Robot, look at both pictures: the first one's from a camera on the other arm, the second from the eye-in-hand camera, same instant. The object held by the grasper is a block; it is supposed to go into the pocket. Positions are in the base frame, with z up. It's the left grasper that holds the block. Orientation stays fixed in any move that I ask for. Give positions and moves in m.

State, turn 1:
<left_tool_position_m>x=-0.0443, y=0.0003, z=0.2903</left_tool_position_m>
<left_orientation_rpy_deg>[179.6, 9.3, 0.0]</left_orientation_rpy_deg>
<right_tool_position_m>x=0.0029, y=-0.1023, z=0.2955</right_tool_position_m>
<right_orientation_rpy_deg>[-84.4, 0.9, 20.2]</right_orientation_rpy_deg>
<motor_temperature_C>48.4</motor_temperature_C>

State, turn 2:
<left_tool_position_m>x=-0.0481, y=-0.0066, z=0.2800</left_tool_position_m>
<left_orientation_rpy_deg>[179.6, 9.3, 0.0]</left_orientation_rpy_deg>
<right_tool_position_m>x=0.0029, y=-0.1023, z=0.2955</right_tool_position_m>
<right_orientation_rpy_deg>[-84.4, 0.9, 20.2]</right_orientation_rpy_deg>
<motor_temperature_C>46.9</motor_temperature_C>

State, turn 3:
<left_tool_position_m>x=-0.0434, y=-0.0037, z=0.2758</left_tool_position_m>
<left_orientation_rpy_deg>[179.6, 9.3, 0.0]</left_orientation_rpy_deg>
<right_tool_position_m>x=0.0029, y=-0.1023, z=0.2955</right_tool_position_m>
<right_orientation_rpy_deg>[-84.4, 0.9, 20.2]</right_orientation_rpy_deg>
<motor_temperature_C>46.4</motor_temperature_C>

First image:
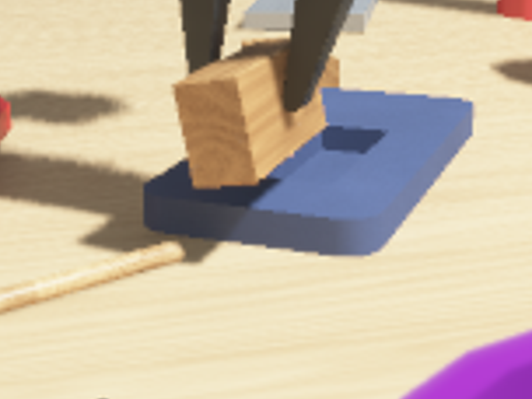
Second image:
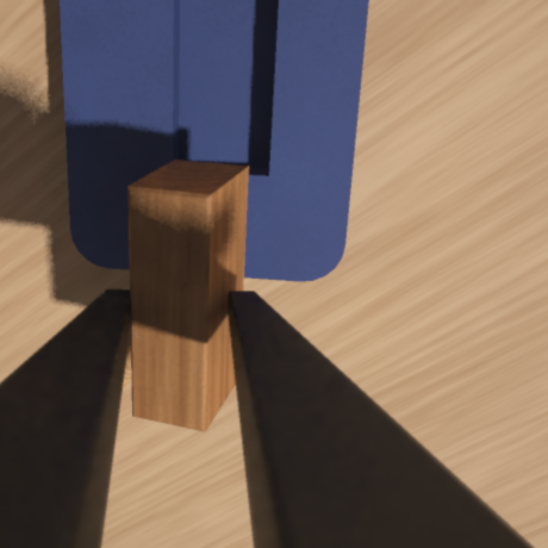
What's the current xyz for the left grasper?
x=-0.0434, y=-0.0037, z=0.2758
